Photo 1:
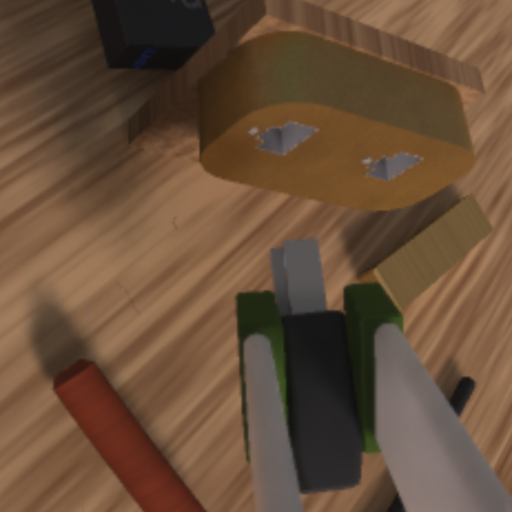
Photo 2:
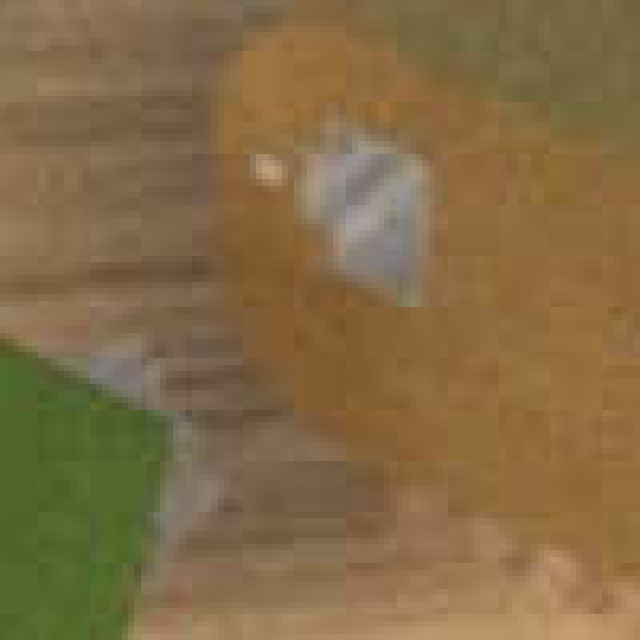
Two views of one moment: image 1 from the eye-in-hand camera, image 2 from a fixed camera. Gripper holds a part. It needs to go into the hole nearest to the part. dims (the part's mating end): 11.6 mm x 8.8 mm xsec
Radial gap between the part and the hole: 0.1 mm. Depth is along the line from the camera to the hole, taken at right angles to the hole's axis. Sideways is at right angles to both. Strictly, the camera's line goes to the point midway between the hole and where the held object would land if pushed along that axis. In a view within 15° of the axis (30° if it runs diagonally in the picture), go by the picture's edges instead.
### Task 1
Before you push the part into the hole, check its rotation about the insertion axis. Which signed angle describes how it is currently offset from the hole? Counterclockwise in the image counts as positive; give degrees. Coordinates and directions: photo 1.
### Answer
+33°
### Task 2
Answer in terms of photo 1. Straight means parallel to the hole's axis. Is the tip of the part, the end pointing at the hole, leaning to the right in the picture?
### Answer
No
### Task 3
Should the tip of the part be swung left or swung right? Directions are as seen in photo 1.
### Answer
It should be swung right.
